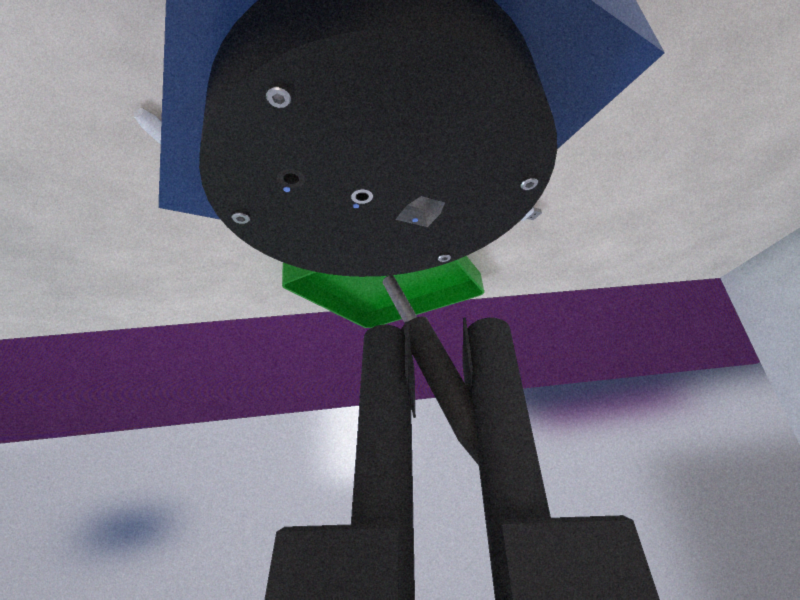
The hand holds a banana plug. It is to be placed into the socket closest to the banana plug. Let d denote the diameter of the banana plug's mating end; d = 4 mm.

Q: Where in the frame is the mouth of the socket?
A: (362, 196)
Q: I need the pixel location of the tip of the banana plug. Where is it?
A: (387, 278)
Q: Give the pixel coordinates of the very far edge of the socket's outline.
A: (362, 200)
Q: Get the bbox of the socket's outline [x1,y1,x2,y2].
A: [355, 192, 368, 200]
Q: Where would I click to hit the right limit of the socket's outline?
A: (368, 196)
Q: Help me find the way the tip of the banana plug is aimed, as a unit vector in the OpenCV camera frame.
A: [-0.43, -0.76, 0.49]
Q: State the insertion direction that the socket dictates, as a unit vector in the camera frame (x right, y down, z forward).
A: [-0.11, -0.91, 0.41]
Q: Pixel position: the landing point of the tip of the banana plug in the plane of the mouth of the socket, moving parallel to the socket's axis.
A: (378, 192)
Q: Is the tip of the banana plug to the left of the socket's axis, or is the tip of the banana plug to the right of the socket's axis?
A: right
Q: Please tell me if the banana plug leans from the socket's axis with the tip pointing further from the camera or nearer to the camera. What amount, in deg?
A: 9 degrees further
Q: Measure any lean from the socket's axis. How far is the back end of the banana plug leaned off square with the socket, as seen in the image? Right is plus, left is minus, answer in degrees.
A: 19°
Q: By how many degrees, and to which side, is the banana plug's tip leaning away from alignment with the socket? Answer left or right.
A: 19 degrees, left
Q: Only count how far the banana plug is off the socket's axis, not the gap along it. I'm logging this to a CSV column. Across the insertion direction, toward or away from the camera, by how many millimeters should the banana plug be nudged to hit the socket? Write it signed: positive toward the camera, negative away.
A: -1.3
